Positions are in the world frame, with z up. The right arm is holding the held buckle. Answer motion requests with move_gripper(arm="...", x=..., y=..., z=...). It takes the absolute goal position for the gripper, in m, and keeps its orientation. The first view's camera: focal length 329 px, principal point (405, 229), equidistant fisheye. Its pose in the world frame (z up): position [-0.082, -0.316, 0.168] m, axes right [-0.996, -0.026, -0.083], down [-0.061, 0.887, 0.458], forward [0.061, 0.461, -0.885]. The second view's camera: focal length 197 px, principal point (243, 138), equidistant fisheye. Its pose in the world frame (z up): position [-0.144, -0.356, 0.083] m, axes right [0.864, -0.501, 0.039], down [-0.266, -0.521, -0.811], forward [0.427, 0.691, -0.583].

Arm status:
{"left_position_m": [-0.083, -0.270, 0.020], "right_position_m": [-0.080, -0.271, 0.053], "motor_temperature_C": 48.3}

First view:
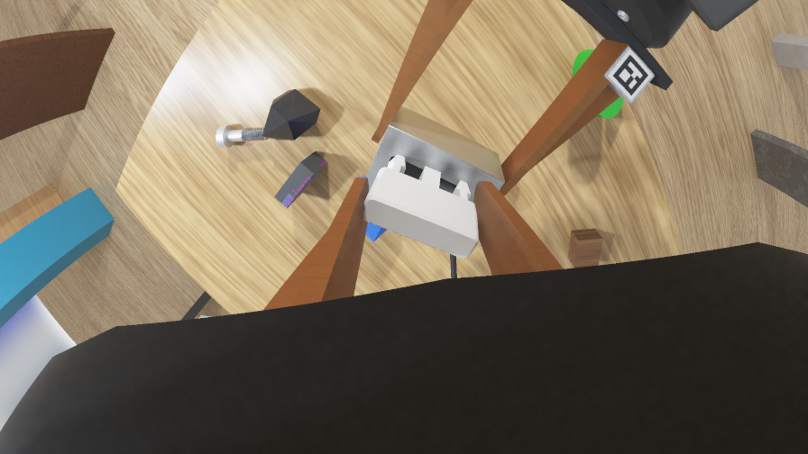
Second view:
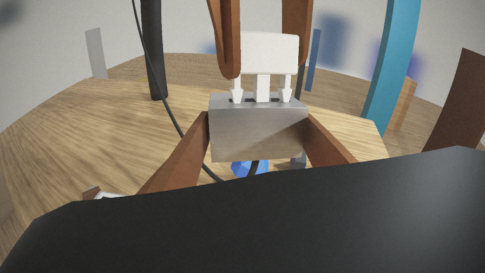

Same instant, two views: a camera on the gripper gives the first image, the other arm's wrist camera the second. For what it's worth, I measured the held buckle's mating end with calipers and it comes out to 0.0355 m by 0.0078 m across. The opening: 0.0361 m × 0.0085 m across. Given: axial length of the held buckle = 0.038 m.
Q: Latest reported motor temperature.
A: 48.3 C
